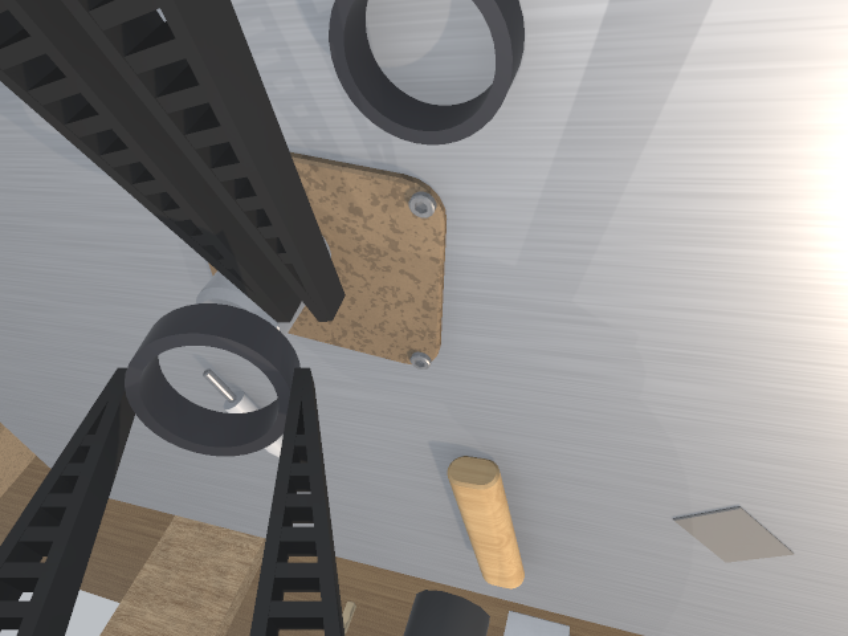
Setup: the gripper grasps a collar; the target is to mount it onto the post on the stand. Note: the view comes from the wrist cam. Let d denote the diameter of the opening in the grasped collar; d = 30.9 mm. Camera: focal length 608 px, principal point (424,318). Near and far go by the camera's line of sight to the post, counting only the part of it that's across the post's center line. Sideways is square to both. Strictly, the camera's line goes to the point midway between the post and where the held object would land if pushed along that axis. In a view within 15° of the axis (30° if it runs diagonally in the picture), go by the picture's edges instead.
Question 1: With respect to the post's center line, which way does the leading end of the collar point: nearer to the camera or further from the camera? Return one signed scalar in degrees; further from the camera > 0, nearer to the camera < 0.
20
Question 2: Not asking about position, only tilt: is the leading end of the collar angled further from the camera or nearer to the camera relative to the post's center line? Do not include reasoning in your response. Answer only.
Further
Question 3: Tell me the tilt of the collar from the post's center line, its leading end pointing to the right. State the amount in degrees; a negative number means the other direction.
-8
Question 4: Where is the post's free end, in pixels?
(234,327)
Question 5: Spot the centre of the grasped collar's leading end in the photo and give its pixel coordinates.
(223,366)
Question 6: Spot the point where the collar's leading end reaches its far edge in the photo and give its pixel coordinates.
(194,413)
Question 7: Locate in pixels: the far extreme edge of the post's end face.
(223,343)
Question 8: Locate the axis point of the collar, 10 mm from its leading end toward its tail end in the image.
(212,394)
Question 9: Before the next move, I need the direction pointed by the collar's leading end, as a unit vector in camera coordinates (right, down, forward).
[0.00, -0.57, 0.82]
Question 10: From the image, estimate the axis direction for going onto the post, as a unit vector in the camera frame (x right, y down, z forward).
[0.31, -0.70, 0.65]
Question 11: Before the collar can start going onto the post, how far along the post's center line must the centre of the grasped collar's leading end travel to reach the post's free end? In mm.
11.2 mm
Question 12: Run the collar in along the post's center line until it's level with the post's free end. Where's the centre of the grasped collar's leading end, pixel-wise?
(246,333)
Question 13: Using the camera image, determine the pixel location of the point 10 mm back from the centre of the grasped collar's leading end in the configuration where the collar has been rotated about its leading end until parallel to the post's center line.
(201,399)
